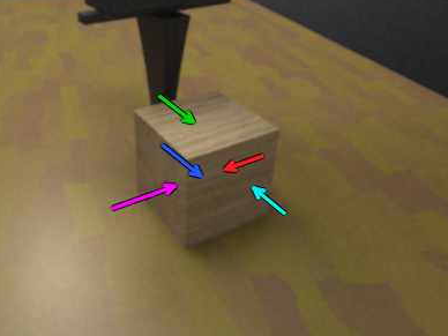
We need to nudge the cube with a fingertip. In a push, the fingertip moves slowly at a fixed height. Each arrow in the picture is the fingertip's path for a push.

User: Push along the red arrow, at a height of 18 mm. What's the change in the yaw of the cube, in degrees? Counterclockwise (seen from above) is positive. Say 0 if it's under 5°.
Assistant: 0
